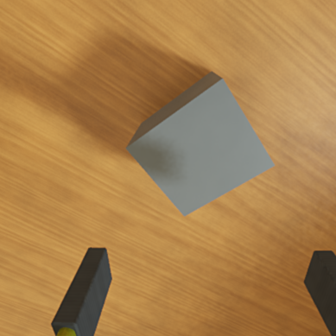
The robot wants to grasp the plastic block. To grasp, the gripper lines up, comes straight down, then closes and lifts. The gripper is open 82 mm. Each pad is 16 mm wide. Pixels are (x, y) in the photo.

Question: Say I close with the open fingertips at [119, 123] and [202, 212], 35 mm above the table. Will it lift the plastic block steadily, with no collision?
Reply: Yes.
